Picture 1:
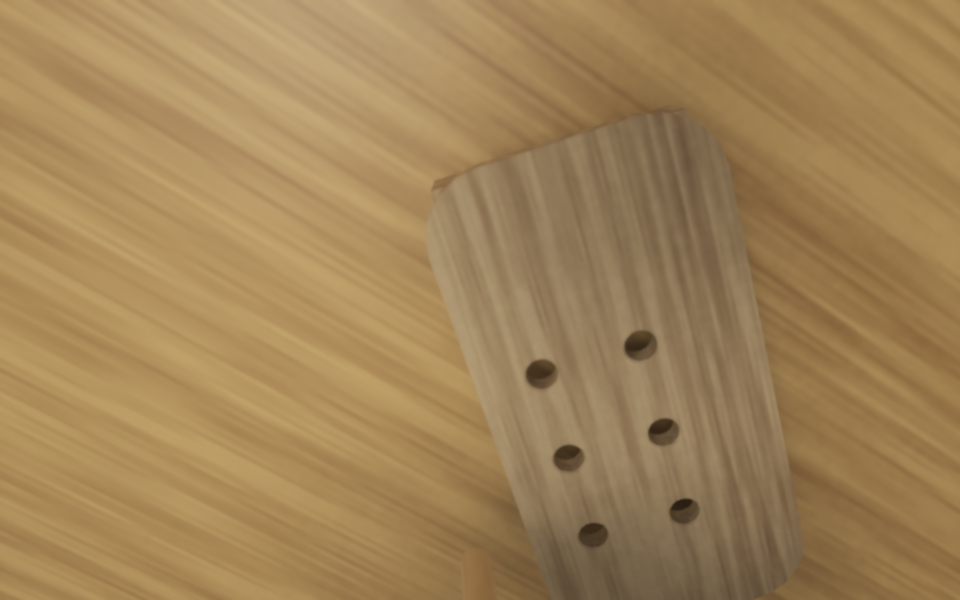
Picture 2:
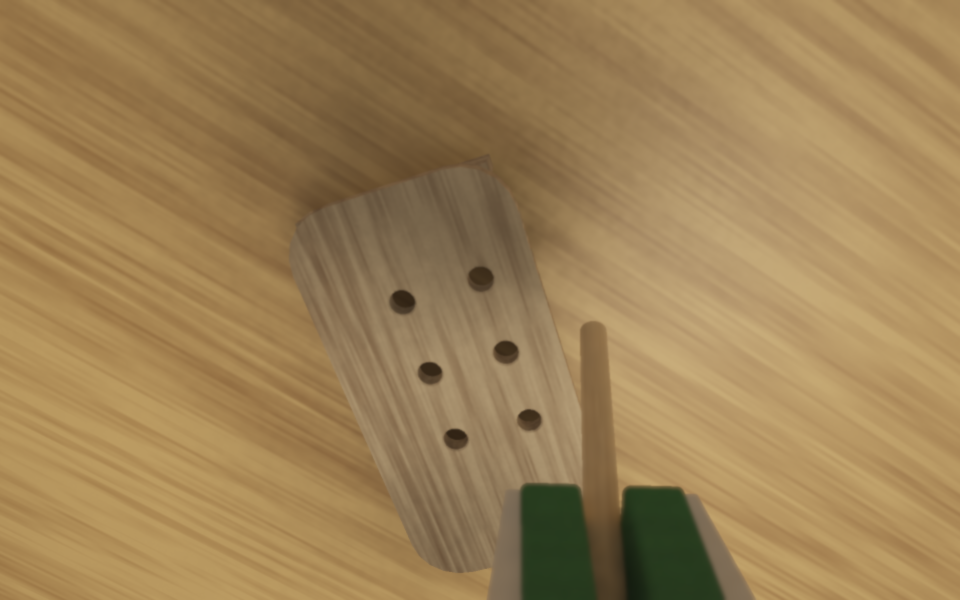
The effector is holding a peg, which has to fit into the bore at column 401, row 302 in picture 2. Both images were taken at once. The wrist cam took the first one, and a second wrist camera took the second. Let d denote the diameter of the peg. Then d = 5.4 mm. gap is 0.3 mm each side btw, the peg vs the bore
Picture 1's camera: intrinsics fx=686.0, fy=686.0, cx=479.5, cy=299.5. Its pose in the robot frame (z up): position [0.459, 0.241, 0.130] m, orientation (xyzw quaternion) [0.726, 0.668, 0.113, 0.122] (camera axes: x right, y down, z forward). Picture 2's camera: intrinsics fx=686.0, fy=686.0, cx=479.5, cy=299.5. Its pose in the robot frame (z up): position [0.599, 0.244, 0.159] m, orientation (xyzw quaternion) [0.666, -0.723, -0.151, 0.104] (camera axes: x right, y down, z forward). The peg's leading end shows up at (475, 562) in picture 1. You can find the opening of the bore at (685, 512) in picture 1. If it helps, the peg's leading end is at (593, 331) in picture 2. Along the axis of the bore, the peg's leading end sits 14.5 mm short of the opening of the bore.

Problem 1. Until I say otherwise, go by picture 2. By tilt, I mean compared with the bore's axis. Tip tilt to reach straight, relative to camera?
13° away from the camera.
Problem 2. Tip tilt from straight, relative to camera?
13° toward the camera.
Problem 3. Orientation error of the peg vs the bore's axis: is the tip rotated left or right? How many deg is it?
2° right
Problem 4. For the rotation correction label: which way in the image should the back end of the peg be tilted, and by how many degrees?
Right, 2°
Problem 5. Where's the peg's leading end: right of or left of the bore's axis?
Right
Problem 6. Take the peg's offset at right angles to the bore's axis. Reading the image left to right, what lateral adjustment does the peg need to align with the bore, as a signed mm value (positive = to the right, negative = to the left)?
-41.0 mm
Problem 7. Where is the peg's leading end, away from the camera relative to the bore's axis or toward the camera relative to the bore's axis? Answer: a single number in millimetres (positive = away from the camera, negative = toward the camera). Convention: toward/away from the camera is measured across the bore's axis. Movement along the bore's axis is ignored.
-3.2
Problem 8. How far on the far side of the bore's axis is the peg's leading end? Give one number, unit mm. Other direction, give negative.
-3.2
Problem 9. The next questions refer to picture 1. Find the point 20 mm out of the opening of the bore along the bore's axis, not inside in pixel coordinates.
(718, 585)
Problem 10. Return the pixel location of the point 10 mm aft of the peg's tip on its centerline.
(479, 592)
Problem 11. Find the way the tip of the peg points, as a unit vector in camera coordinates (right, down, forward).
[-0.06, -0.11, 0.99]
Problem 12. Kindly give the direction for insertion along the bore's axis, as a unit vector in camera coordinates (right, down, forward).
[0.00, -0.33, 0.94]
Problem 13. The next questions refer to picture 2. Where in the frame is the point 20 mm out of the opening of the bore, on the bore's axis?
(386, 339)
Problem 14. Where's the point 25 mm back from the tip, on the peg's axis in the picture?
(597, 417)
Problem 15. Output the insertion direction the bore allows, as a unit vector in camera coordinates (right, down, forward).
[0.05, -0.36, 0.93]
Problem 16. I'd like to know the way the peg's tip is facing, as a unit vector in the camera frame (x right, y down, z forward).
[0.11, -0.55, 0.83]
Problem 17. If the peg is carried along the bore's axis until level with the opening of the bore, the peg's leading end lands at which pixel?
(586, 305)
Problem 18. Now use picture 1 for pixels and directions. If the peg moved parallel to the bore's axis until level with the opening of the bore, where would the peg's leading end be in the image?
(476, 511)
